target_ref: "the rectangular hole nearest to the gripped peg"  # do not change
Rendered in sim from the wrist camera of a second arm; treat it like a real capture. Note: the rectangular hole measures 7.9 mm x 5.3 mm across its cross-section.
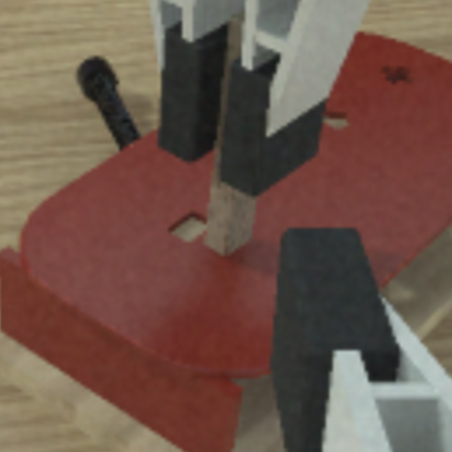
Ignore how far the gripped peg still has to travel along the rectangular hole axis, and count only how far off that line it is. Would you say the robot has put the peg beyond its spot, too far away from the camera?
No

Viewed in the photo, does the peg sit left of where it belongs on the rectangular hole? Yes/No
No

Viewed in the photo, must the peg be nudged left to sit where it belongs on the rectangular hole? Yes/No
Yes
